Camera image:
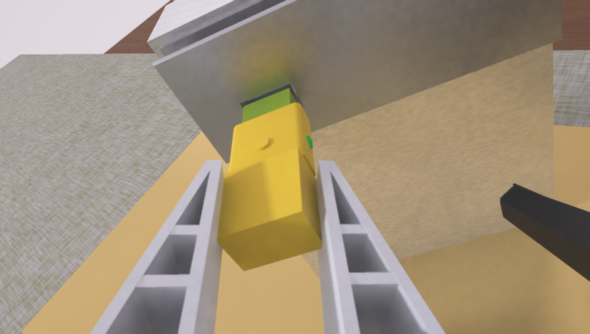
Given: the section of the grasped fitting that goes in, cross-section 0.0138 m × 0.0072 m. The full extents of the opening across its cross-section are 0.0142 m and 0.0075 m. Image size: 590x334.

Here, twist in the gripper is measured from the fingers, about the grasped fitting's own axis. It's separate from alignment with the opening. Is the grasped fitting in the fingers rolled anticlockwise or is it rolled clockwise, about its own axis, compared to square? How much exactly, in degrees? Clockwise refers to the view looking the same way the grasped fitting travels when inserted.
Anticlockwise, 26°
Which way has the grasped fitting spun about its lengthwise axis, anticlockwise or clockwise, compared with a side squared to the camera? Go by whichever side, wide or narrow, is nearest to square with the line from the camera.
Anticlockwise
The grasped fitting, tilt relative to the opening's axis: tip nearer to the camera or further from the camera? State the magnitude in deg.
0°
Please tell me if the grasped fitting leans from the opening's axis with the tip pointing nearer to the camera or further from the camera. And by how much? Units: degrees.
0°
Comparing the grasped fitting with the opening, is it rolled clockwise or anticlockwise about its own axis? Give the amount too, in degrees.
0°
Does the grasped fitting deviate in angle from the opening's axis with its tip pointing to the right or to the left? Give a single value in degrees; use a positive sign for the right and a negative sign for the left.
0
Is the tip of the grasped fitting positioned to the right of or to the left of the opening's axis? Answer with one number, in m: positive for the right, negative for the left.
-0.0001
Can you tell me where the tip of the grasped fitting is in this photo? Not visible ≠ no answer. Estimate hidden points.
(271, 106)
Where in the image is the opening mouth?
(272, 105)
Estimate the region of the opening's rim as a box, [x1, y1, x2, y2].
[243, 85, 301, 124]
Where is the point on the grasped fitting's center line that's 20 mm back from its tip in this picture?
(271, 153)
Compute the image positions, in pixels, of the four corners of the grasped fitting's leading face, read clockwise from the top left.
(245, 105), (288, 88), (298, 107), (256, 124)
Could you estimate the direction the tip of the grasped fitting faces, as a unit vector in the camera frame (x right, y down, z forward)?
[-0.04, -0.67, 0.75]
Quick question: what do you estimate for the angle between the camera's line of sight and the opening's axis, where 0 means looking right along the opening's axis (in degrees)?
33°
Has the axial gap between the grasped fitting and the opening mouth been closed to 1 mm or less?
Yes
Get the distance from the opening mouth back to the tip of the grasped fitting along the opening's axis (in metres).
0.0006 m
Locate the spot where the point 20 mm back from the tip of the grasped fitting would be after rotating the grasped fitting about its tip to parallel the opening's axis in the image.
(271, 153)
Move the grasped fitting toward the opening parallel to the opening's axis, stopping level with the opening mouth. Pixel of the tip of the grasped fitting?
(271, 105)
